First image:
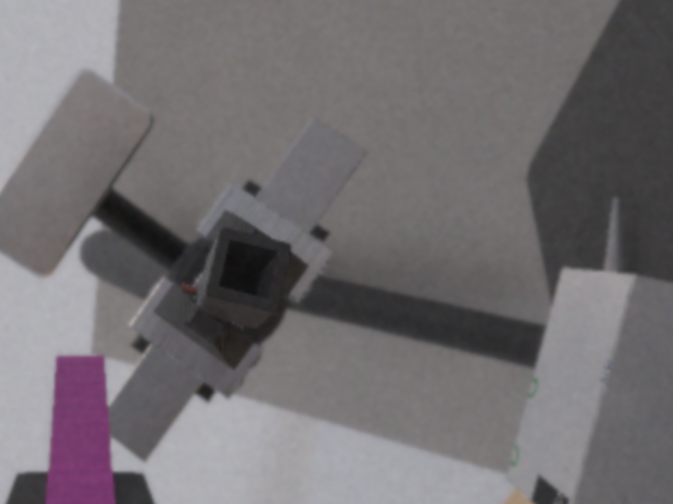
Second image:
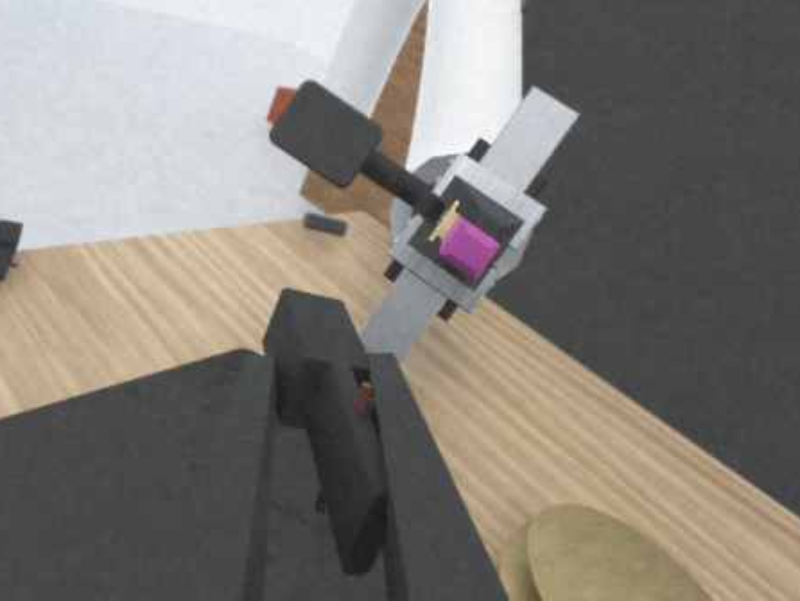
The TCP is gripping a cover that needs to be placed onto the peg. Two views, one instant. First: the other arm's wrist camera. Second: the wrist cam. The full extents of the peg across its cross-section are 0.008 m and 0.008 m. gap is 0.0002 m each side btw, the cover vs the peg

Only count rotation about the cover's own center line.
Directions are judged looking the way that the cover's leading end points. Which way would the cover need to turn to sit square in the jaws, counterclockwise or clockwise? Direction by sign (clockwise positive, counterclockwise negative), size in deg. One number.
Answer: -22

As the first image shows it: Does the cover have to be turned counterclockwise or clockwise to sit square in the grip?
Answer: clockwise
